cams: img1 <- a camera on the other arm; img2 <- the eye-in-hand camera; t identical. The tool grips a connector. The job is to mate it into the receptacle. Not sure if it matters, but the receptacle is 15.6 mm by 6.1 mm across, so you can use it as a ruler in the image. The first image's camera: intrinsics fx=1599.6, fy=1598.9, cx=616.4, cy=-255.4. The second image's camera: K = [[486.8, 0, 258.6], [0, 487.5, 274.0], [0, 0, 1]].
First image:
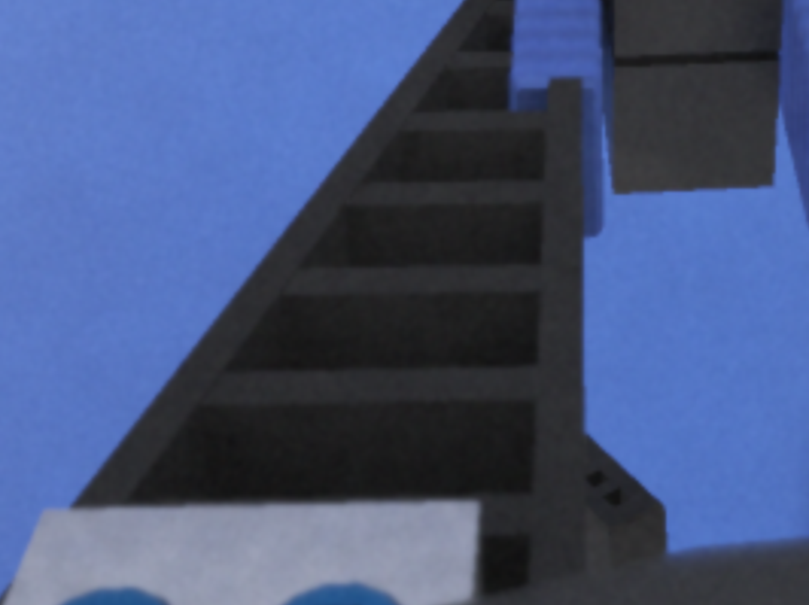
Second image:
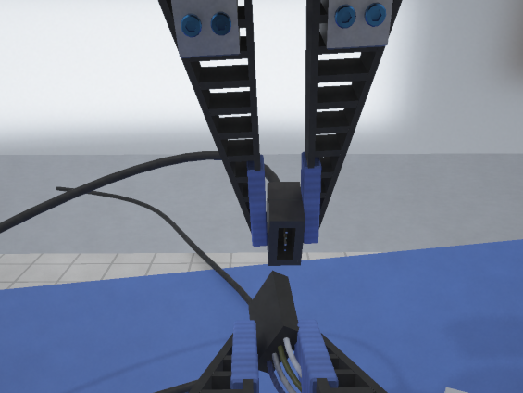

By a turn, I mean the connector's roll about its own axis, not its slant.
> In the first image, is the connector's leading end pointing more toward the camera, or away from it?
toward
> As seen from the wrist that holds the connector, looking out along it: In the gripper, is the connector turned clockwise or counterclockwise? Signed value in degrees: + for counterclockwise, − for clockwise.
-29
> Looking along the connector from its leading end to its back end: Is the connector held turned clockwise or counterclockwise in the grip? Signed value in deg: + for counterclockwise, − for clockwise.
29
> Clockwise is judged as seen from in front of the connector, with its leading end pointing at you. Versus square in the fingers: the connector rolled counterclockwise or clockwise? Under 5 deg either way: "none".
counterclockwise
